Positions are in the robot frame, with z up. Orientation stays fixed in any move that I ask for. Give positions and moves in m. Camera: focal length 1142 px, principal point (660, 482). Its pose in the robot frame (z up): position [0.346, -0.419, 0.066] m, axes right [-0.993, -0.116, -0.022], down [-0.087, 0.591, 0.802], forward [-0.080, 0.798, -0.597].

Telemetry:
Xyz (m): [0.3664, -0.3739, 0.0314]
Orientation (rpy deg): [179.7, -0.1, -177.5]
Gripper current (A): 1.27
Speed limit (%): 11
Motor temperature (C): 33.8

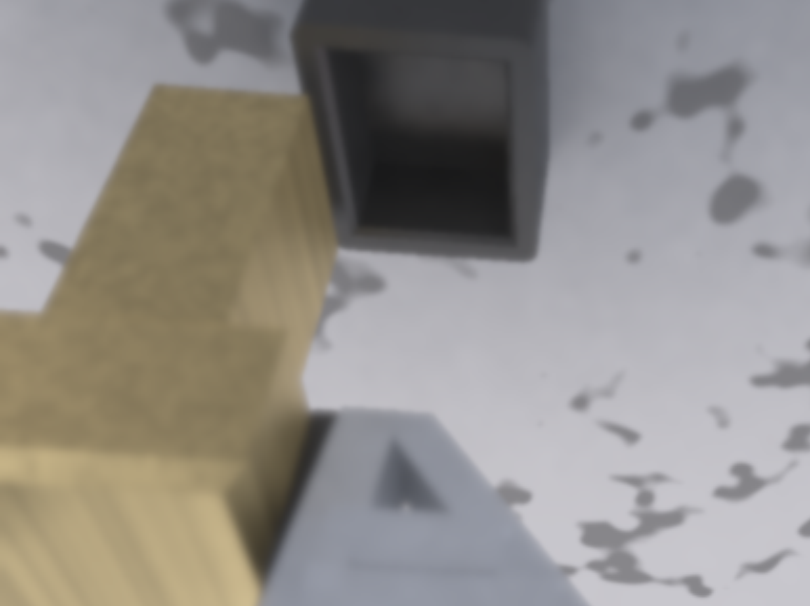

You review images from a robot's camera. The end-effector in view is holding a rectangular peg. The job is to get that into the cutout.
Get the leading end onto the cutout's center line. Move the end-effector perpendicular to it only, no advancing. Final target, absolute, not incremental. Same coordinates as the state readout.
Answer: [0.3565, -0.3751, 0.0314]
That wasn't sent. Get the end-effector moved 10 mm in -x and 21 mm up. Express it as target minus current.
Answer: [-0.0100, 0.0000, 0.0210]
